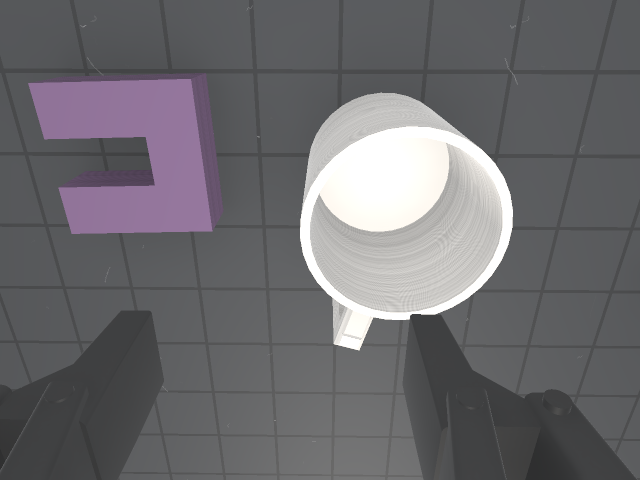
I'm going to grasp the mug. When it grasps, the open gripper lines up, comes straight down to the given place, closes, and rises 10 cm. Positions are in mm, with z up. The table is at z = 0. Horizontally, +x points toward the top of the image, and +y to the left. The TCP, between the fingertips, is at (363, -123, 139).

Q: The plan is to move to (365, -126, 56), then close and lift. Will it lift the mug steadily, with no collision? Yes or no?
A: Yes

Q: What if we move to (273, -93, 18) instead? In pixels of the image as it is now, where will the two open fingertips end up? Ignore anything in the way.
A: (200, 336) and (306, 338)

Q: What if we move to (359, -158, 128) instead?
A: (300, 333) and (526, 336)

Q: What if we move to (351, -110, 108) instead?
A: (155, 314) and (345, 316)

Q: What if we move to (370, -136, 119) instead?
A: (223, 282) and (441, 284)
